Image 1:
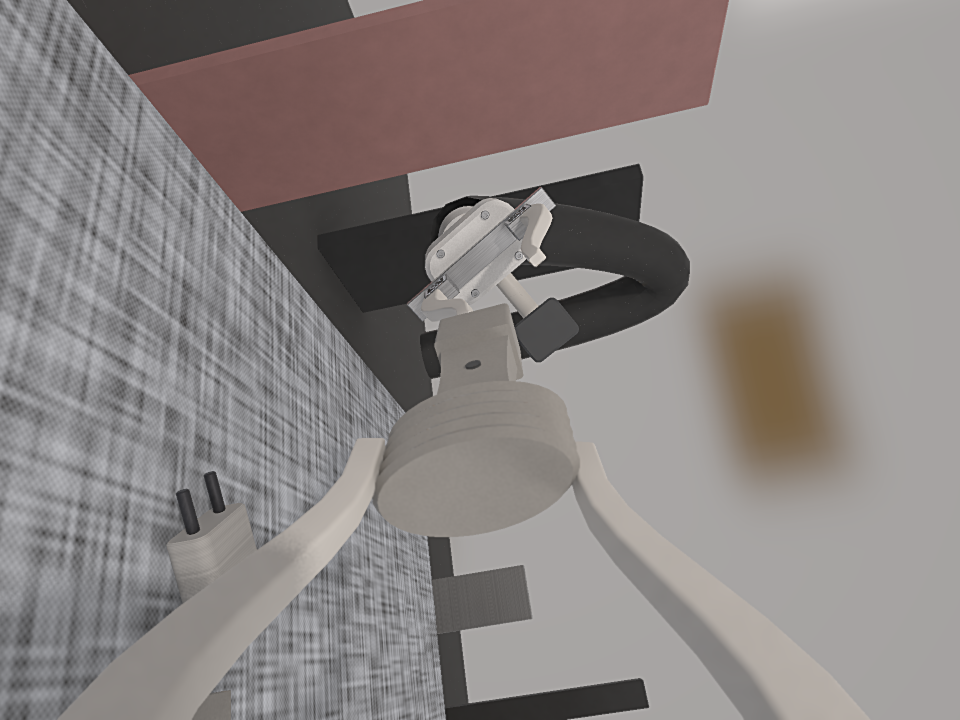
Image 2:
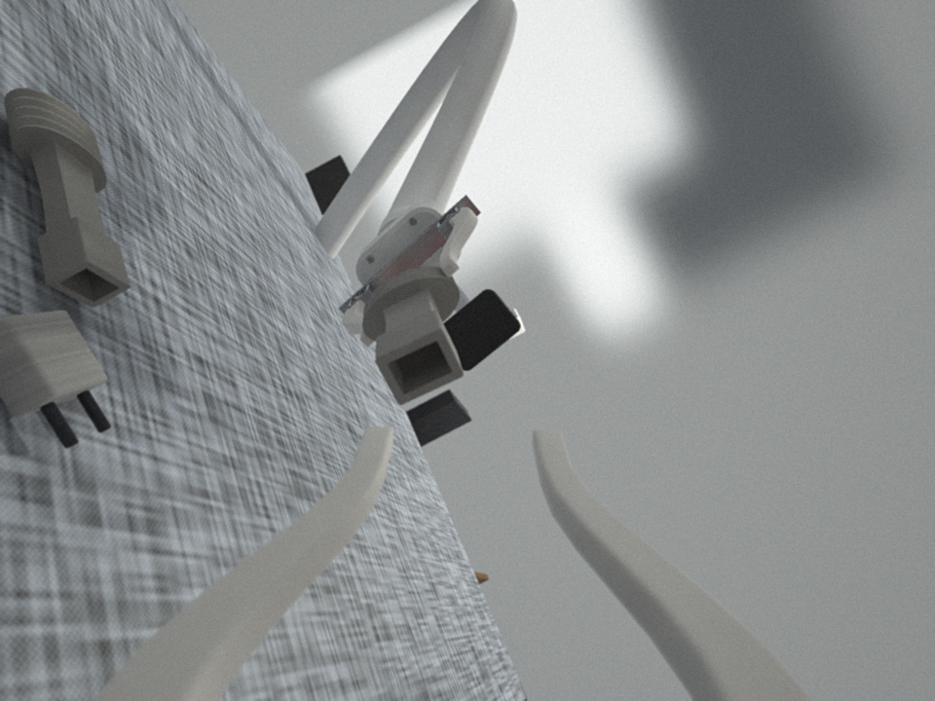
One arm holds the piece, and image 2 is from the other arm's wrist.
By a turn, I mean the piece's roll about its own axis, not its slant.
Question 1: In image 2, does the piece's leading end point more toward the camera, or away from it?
Toward

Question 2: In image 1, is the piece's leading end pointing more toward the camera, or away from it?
Away

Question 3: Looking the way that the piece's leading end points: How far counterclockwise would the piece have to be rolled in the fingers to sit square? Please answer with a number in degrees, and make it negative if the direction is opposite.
-16
